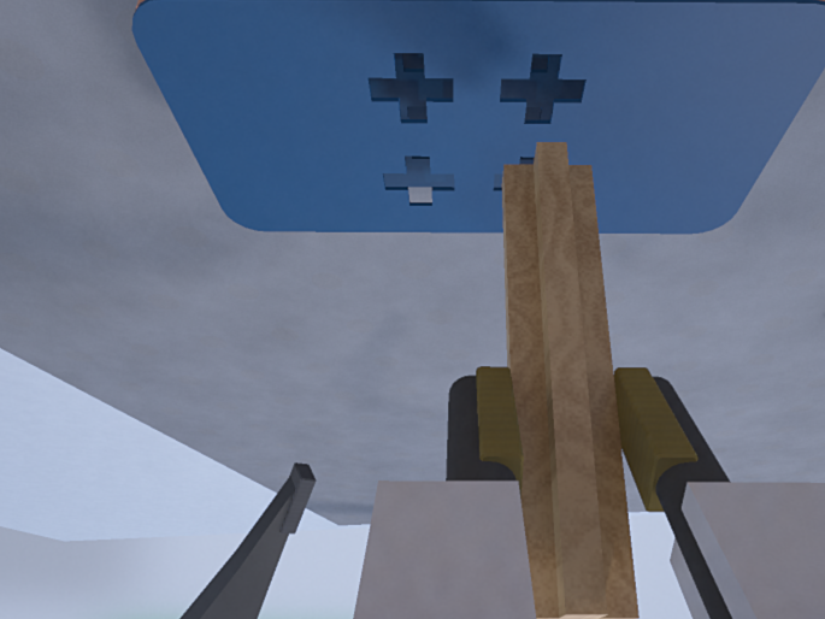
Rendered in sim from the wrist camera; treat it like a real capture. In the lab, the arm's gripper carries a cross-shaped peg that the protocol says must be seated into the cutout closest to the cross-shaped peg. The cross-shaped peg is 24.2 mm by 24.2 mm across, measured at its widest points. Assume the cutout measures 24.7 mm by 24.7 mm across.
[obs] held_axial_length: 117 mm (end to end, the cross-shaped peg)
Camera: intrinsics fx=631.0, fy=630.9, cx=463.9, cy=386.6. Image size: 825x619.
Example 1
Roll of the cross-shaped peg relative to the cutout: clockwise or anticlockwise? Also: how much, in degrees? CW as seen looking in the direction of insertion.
0.3° clockwise
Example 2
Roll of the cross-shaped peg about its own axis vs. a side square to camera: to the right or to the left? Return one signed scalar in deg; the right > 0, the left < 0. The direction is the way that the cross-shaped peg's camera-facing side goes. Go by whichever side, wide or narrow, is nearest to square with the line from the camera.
+10.1
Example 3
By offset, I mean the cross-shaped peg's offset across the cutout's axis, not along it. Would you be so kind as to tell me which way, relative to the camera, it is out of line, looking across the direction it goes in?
Away from the camera
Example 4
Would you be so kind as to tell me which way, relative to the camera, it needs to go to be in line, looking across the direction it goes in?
Toward the camera
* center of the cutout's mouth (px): (542, 91)
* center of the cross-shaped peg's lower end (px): (545, 175)
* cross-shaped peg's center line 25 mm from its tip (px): (550, 248)
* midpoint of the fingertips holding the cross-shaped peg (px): (560, 391)
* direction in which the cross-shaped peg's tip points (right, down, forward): [0.00, -0.91, 0.41]
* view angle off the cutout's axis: 41.2°
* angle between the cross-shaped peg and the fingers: 36.8°
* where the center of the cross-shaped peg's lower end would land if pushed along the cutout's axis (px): (540, 99)
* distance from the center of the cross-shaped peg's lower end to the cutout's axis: 0.29 cm
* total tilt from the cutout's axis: 0.0°
